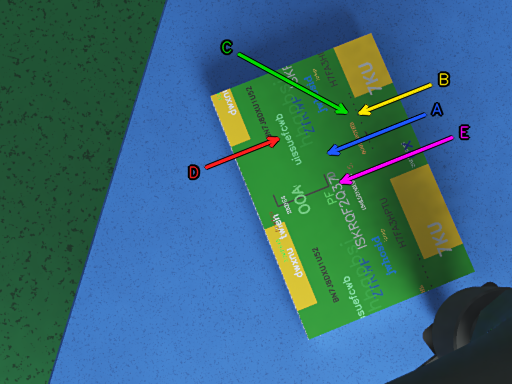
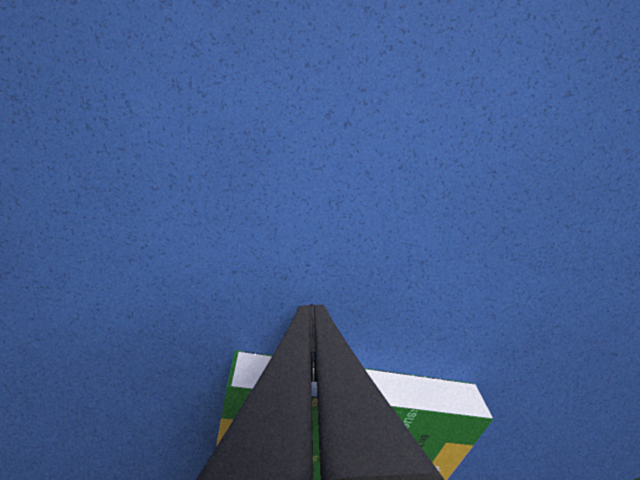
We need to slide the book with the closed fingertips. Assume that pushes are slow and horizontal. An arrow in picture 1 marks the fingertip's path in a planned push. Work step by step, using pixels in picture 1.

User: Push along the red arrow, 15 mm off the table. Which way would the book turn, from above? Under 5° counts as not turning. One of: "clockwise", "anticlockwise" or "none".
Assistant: Center of mass: (339, 184)
Path: (206, 167) to (277, 139)
Looking along the push, its line passes 51 mm left of the center of mass.
Pushing on the left turns it clockwise.
Answer: clockwise
